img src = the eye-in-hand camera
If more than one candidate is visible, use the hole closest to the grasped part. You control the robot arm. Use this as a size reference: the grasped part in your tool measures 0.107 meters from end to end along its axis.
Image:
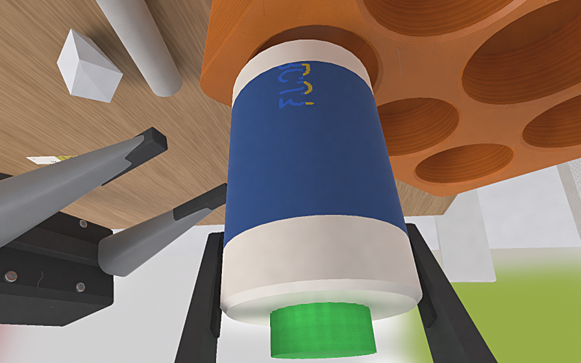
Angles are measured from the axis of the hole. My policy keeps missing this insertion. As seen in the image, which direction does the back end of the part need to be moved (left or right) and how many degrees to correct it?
Left, 4 degrees
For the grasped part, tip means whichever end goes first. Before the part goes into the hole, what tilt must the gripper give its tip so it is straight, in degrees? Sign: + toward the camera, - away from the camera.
+8°
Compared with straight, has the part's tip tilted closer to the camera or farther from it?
Farther from the camera.
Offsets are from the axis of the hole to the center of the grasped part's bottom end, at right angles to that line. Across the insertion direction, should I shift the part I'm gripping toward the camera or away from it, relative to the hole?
I should shift it away from the camera.
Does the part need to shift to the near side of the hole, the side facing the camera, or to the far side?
far
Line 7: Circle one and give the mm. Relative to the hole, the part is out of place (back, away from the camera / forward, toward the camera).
Forward, toward the camera, 7.4 mm
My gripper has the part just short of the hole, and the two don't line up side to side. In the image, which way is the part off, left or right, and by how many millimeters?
Left, 5.5 mm
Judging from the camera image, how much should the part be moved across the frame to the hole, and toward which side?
5.5 mm toward the right
